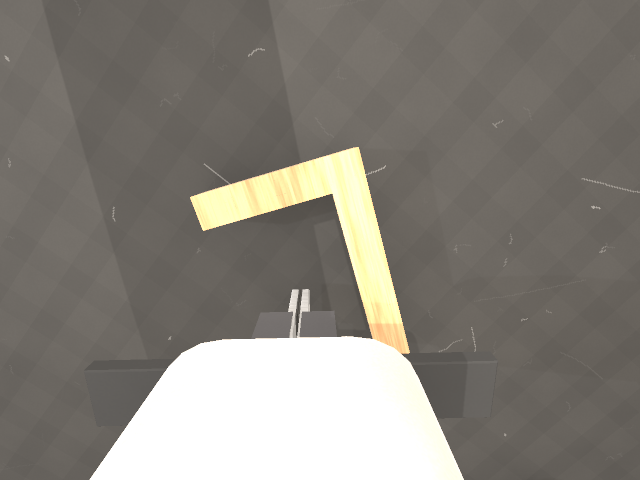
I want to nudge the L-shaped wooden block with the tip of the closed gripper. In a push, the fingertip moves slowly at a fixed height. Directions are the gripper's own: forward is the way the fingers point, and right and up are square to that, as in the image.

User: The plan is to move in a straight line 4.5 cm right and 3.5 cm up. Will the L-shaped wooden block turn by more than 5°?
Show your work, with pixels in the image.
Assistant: The push goes from (301, 308) to (395, 238).
In the image, it goes mostly right.
The center of mass is at (331, 234).
The push's line passes below the center of mass.
Pushing right, below the center of mass, turns it counterclockwise.
Answer: Yes

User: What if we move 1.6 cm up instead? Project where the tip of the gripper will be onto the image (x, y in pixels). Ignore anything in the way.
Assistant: (300, 278)

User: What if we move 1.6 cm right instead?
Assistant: (332, 307)

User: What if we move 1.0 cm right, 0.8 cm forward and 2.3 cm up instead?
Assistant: (321, 258)

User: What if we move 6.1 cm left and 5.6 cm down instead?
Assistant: (191, 405)
